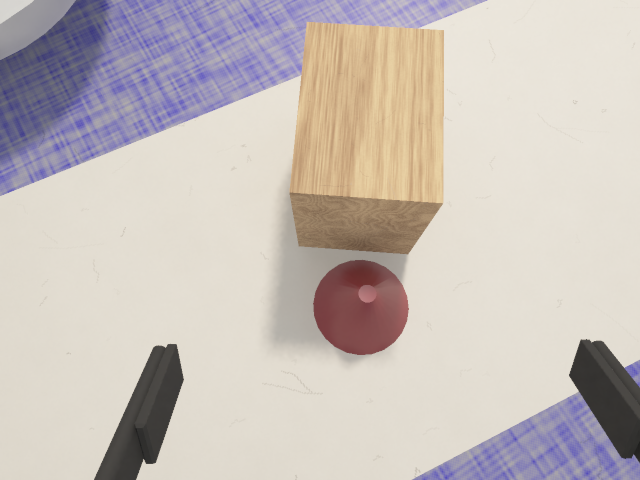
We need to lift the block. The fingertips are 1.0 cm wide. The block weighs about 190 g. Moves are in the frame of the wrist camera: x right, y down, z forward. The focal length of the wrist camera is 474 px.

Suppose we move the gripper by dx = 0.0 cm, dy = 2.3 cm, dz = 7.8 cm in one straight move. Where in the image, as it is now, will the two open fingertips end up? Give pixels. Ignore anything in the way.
(242, 369) and (463, 366)

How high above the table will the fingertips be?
4.8 cm

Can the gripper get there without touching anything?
Yes

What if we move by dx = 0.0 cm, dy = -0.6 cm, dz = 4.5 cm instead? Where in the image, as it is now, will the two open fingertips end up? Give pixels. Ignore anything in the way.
(223, 305) and (495, 302)

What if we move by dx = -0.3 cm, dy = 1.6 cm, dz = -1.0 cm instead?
(152, 457) and (587, 452)

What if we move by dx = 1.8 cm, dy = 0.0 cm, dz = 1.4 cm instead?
(270, 346) and (615, 342)

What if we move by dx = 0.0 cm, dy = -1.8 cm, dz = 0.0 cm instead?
(181, 276) and (573, 272)
